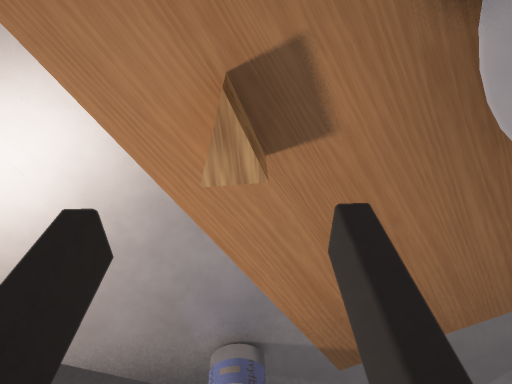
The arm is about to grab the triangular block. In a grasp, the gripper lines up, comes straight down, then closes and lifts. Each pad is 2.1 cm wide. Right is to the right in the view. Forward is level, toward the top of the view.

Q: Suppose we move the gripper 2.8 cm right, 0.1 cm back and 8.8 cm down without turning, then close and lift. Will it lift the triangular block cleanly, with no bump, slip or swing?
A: No

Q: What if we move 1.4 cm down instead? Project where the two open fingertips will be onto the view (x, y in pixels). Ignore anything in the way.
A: (122, 207) and (321, 203)

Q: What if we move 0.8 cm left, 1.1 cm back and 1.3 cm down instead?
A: (106, 233) and (297, 229)

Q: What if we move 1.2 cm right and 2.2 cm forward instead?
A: (132, 171) and (381, 167)

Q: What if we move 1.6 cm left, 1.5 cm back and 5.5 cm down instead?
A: (125, 184) and (270, 181)

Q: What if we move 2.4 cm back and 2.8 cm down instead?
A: (145, 232) and (308, 228)

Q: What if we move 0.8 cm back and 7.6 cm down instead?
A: (163, 152) and (296, 150)
